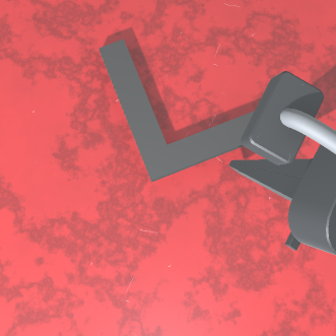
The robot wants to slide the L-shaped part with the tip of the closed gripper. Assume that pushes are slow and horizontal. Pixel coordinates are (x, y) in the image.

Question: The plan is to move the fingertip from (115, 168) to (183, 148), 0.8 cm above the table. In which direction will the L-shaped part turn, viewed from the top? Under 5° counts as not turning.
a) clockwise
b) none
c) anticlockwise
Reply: c
